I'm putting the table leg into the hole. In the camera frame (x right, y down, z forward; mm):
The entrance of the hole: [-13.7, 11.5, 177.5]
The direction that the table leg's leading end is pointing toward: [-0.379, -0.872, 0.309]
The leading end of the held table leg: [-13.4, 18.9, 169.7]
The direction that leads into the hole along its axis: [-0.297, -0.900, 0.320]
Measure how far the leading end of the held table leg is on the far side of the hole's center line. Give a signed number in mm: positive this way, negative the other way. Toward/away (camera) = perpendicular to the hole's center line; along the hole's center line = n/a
-4.9
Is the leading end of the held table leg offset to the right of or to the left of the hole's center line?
left
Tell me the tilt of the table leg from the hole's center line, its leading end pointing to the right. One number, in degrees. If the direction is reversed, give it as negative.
-5.0
